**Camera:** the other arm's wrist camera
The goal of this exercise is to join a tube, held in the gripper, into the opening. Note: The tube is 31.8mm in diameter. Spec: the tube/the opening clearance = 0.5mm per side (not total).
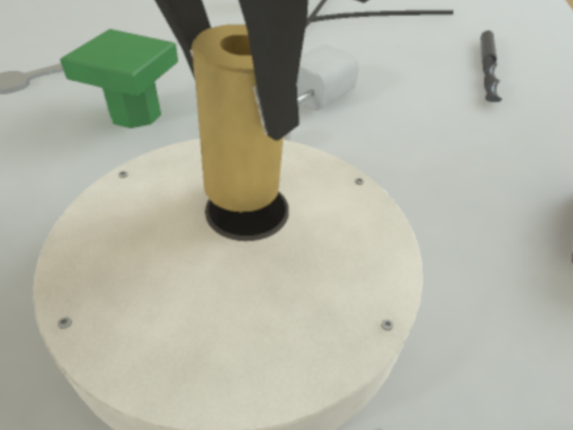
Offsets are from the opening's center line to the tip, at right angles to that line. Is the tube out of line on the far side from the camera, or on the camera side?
On the far side from the camera, 7 mm.
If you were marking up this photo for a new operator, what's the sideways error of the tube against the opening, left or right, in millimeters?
Left, 2 mm
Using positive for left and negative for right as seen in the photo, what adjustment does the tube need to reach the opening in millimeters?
-2 mm
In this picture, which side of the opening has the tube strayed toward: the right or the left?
It has strayed toward the left.
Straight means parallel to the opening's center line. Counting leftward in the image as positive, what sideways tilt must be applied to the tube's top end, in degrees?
2°
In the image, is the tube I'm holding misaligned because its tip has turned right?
No
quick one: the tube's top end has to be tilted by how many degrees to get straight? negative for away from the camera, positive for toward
-3°
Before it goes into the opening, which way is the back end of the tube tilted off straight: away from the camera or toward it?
The back end is tilted 3° toward the camera.
